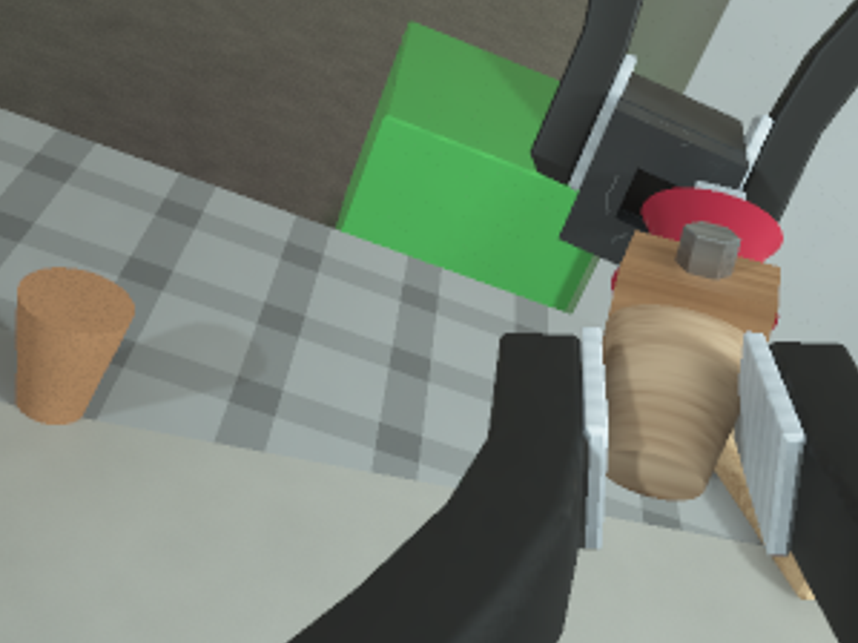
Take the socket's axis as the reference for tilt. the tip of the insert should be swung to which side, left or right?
left
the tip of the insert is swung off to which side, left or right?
right
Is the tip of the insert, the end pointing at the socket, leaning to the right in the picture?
Yes
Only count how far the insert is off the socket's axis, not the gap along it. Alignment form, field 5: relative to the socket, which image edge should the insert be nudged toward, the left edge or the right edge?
Left edge
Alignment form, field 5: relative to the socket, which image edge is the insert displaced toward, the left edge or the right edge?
Right edge
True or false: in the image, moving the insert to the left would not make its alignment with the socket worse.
True
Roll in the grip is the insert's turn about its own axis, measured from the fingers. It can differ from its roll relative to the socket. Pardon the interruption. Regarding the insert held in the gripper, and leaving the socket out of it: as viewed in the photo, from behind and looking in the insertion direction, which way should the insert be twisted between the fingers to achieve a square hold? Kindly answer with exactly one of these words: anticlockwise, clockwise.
anticlockwise
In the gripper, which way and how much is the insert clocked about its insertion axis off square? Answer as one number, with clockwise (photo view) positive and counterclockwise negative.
9°
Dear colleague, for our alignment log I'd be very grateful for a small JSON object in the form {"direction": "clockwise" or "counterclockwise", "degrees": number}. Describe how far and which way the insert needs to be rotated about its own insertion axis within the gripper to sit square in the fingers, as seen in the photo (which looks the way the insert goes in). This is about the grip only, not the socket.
{"direction": "counterclockwise", "degrees": 9}
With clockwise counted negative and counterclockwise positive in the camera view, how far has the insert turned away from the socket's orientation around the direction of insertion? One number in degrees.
+11°
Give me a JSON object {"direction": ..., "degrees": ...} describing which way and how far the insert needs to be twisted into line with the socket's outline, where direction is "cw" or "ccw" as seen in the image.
{"direction": "cw", "degrees": 11}
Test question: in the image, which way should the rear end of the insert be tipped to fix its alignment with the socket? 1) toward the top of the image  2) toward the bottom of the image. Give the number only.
1
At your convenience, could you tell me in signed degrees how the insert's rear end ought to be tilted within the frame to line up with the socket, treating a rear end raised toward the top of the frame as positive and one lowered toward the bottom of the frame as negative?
+3°
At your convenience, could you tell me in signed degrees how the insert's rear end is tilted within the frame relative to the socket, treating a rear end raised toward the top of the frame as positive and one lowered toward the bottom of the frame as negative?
-3°
